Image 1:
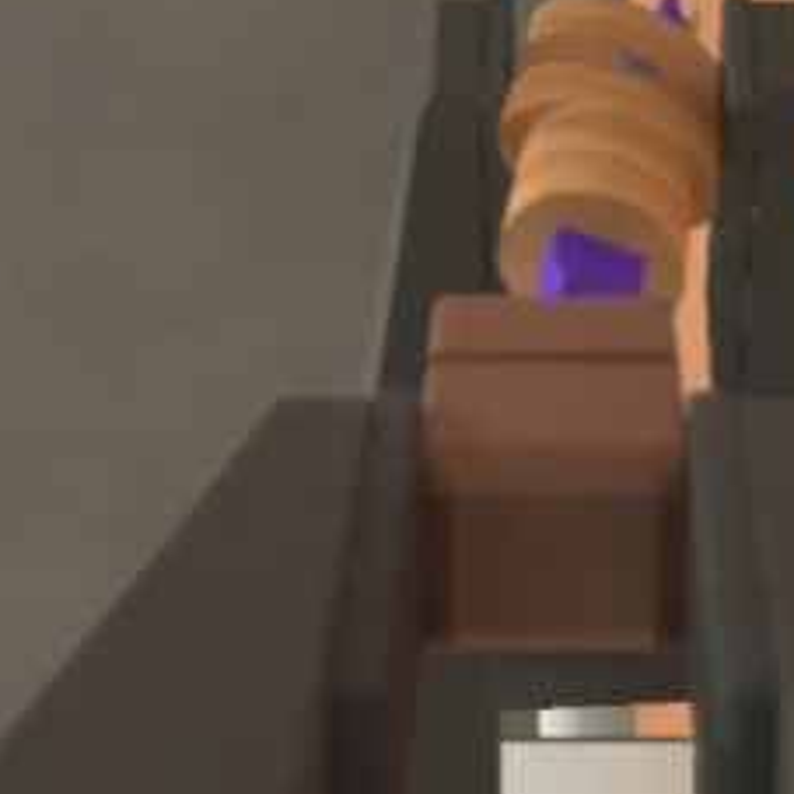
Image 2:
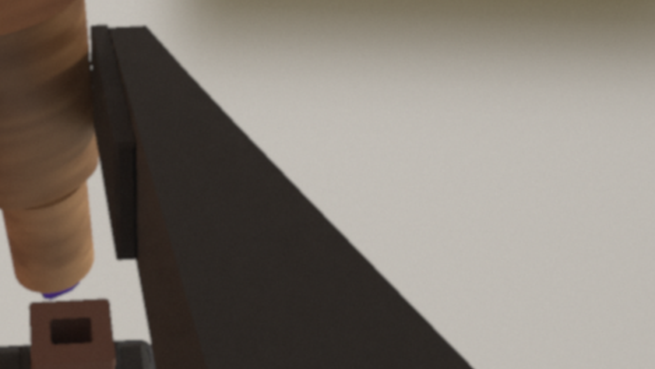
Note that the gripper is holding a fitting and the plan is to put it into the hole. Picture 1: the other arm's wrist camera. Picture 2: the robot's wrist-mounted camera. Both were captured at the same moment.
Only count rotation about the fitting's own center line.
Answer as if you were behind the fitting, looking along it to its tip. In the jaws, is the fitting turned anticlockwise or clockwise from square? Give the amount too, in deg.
21° anticlockwise
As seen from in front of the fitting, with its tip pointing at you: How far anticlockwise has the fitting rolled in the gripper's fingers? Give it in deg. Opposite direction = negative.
-21
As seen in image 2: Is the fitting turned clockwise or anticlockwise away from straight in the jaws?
Anticlockwise
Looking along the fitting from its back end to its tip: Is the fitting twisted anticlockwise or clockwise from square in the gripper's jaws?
Anticlockwise
